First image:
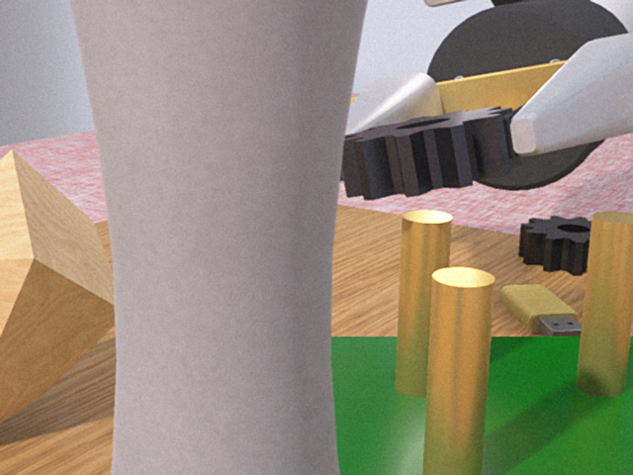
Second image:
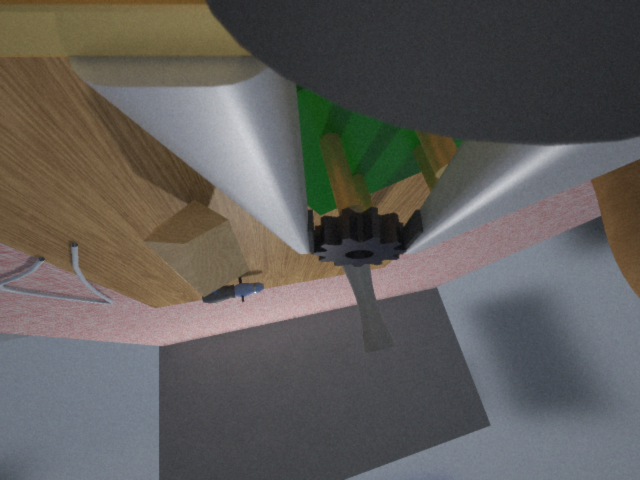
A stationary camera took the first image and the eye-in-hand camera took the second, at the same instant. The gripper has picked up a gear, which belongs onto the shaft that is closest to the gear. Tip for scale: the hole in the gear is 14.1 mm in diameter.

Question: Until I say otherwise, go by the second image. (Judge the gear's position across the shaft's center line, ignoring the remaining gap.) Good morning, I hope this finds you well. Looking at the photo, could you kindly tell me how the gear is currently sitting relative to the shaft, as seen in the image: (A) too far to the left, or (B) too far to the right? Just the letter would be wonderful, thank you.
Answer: B

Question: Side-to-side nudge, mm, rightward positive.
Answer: -1.0 mm

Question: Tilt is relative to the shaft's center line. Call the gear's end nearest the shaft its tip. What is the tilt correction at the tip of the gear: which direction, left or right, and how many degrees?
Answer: Left, 12°

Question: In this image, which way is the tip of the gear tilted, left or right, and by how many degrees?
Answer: Right, 12 degrees

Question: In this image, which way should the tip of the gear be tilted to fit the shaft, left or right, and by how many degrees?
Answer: Left, 12 degrees
